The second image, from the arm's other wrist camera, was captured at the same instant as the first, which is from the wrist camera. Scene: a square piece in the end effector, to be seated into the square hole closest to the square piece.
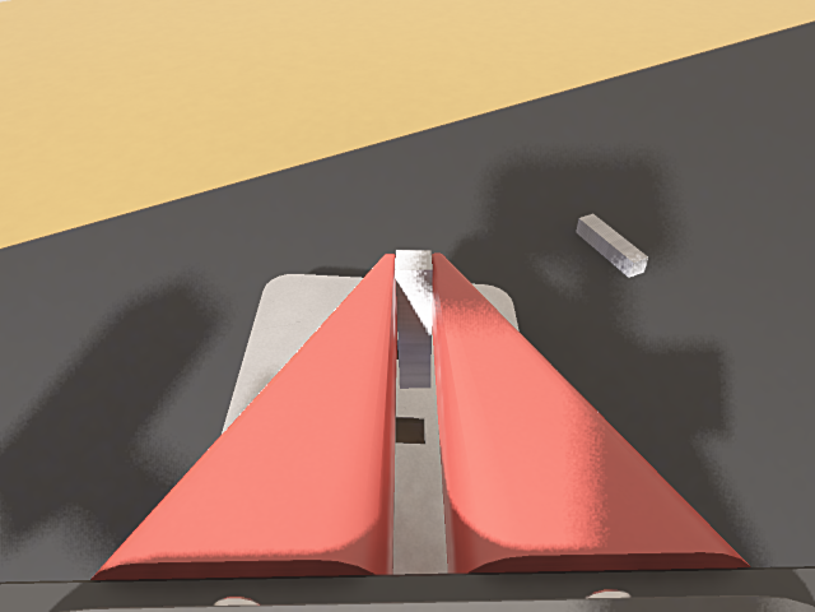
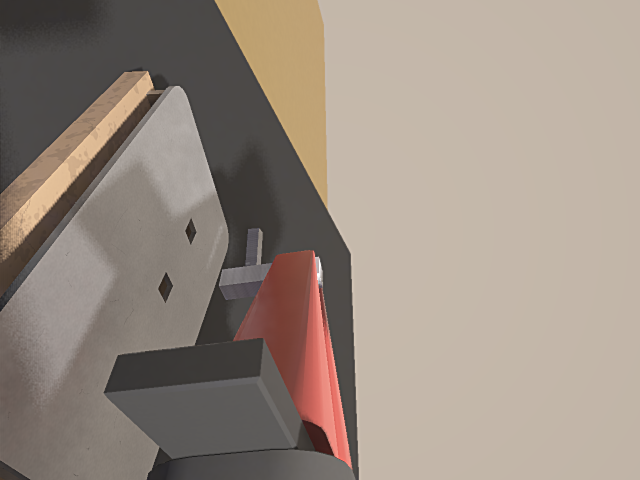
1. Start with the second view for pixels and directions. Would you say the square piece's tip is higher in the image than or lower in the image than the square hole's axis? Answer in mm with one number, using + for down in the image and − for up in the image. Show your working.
Leading end at (224, 284), square hole at (166, 287)
Gap along the axis ≈ 19.4 mm
Pushed straight in, it lands at (167, 284)
Its miss has a component of 3.4 px up in the image
Scale that way ≈ 3.06 px/mm
Offset = 3.4 / 3.06 = 1.1 mm
Answer: -1.1
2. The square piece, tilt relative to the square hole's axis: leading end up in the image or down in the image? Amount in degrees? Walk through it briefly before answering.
Leading end at (224, 284)
30 mm back along its center line: (314, 273)
If it were straight, that would be at (315, 285)
The difference has a component of 12.9 px up in the image
At about 3.16 px/mm, that's 12.9 / 3.16 = 4.1 mm
Its tail end leans asin(4.1 / 30) = 8° that way, so its leading end points down in the image
Answer: down, 8°
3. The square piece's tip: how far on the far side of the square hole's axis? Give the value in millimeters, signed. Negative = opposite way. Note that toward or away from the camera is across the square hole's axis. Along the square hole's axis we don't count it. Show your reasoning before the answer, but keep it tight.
The second view: leading end at (224, 284), square hole at (166, 287)
The first view: leading end at (415, 377), square hole at (410, 430)
Let g be the gap along the axis, d the offset away from the second view's camera, and s the offset downward in the second view
s ≈ -1.1 mm
In the second view it looks 17.6 mm out along the axis: 0.9 g + 0.44 d = 17.6
In the first view it looks -0.5 mm across the axis (right is positive): 0.69 d + 0.73 s = -0.5
Solving: g = 19.3 mm, d = 0.4 mm
Answer: 0.4
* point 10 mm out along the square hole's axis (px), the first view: (413, 406)
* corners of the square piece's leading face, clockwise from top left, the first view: (399, 366), (429, 366), (430, 388), (399, 388)
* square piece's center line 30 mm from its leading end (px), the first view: (413, 268)
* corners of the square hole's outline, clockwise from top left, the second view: (166, 271), (173, 285), (166, 303), (158, 288)
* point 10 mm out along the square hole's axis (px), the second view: (195, 287)
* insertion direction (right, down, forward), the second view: [-0.99, 0.00, 0.11]
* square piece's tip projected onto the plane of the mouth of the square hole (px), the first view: (408, 426)
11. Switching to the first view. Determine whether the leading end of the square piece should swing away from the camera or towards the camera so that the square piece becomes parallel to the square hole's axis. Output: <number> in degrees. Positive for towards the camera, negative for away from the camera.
-5
